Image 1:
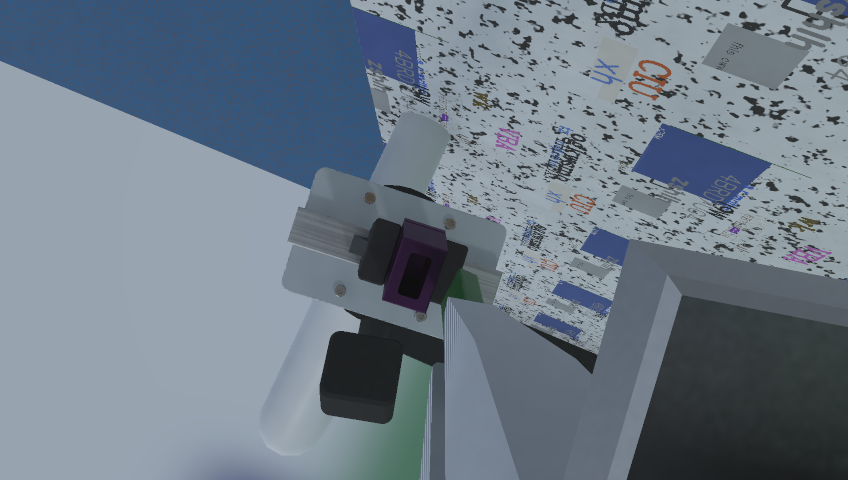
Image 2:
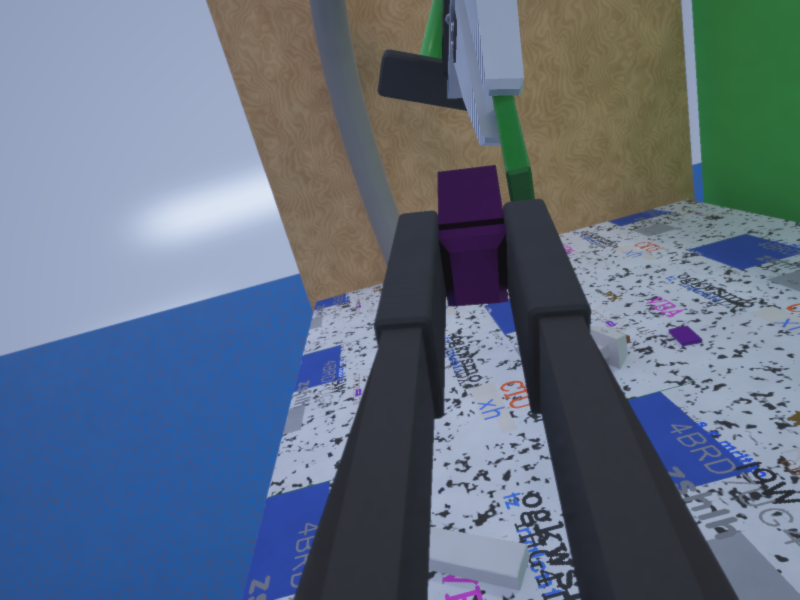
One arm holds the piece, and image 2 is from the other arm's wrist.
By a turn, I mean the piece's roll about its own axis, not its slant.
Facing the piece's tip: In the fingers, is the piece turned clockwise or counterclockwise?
Counterclockwise
